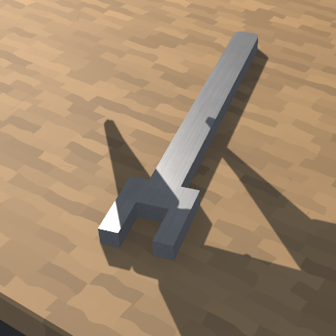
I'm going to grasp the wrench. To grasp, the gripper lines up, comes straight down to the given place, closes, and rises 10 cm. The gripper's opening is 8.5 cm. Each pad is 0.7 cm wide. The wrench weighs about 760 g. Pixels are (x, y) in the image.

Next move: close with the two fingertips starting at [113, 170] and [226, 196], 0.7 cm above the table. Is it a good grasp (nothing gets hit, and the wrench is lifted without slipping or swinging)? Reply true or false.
false
